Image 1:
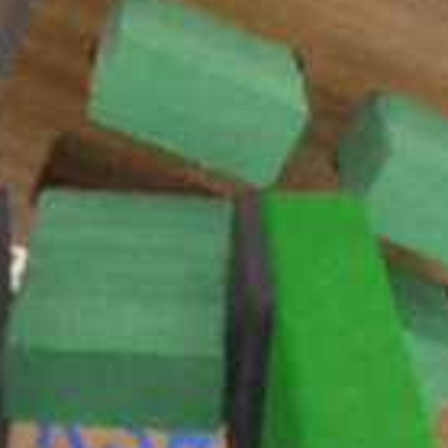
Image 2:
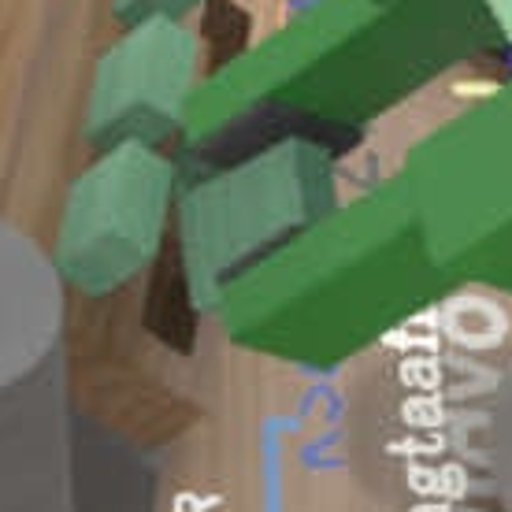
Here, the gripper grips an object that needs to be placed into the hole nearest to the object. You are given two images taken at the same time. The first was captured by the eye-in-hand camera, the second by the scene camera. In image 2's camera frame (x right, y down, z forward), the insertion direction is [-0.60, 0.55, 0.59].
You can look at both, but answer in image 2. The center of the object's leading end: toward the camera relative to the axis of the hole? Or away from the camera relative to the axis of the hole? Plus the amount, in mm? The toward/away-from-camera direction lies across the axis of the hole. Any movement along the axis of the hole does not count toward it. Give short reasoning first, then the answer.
Image 2: leading end at [204, 259], hole at [175, 293]
Image 1: leading end at [134, 230], hole at [128, 203]
Let g be the gap along the axis, d the offset away from image 2's camera, and s the offset downward in image 2
s ≈ -1.9 mm
In image 2 it looks 7.2 mm out along the axis: 0.75 g + 0.66 d = 7.2
In image 1 it looks 0.9 mm across the axis (right is positive): 0.63 d - 0.78 s = 0.9
Solving: g = 10.4 mm, d = -0.9 mm
So: toward, 0.9 mm
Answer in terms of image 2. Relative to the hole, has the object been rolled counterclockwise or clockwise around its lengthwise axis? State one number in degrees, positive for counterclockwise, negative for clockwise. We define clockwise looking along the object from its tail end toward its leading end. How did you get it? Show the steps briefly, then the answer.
Across its leading end, its midline runs from [196, 204] to [212, 316]
Matched to the hole, that would run from [212, 214] to [195, 307]
So it's rolled about 22° counterclockwise
So: +22
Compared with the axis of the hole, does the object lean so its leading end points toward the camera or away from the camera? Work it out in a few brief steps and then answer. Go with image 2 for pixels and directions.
Leading end at [204, 259]
20 mm back along its center line: [289, 214]
If it were straight, that would be at [279, 207]
The difference has a component of 5.0 px away from the camera
At about 3.79 px/mm, that's 5.0 / 3.79 = 1.3 mm
Its tail end leans asin(1.3 / 20) = 4° that way, so its leading end points toward the camera
So: toward
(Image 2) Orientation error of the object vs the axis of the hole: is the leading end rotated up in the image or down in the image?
up
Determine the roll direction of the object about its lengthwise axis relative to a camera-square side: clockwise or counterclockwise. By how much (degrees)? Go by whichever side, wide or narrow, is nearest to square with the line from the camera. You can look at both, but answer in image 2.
clockwise, 31 degrees
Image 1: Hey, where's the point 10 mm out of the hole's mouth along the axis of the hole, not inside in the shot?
[125, 243]
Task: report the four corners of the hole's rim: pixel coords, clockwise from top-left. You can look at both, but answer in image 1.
[58, 128], [234, 198], [194, 274], [24, 208]
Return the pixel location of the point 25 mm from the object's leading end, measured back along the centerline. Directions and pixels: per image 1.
[114, 377]
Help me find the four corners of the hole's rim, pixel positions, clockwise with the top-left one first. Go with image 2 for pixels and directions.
[159, 227], [209, 260], [191, 361], [139, 327]
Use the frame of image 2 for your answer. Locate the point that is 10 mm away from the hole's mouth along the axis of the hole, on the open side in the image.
[211, 268]
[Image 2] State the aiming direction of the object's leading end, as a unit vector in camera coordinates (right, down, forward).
[-0.68, 0.48, 0.55]
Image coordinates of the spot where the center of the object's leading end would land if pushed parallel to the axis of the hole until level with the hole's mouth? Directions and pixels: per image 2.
[166, 286]
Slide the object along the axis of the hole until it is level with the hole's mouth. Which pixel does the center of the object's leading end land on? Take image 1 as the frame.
[137, 189]
